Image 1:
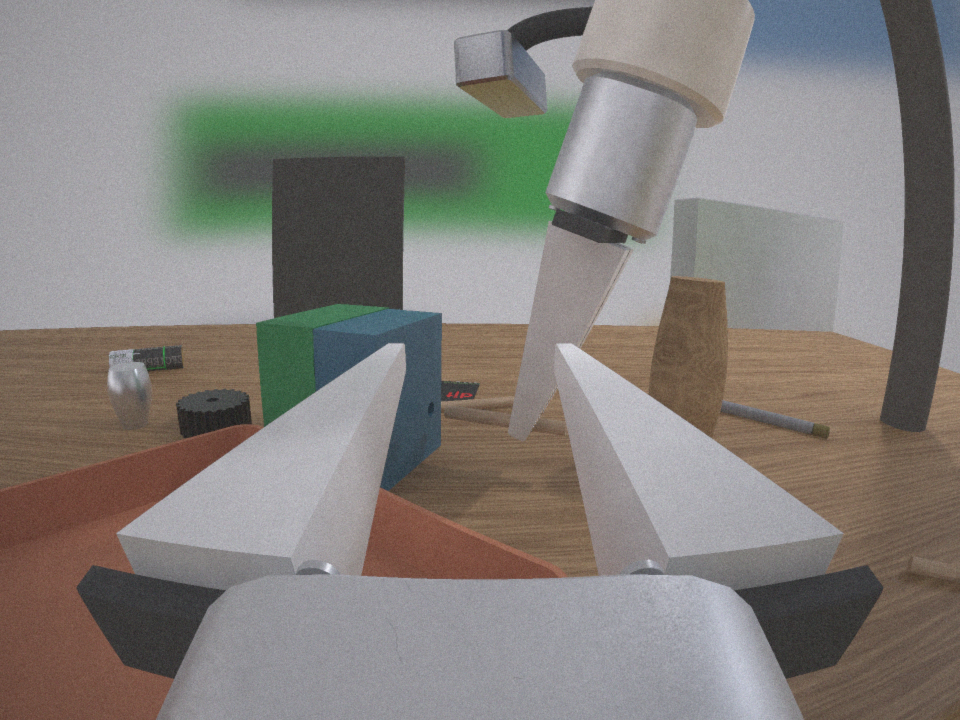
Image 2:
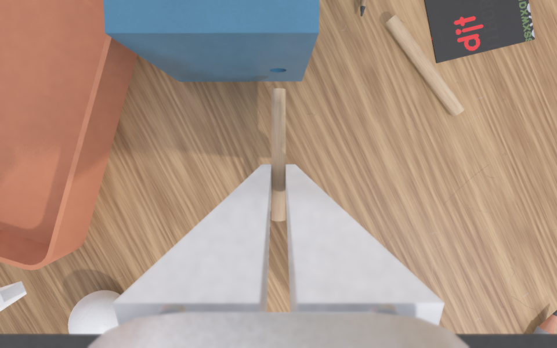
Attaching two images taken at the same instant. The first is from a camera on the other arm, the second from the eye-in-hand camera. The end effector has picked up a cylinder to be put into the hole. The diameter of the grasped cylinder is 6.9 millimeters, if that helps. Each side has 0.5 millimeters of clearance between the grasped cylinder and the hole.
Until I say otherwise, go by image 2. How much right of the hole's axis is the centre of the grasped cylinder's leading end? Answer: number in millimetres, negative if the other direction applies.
0.2
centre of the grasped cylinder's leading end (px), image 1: (446, 411)
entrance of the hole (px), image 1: (431, 409)
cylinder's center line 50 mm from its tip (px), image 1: (541, 425)
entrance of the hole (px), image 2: (278, 70)
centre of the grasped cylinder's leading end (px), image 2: (278, 89)
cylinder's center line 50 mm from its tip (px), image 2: (278, 195)
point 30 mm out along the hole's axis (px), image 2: (278, 134)
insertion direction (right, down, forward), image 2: [0.00, -1.00, -0.09]
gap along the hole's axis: 8.8 mm
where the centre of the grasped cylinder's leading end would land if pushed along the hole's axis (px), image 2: (278, 70)
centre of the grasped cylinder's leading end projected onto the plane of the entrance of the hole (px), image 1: (431, 409)
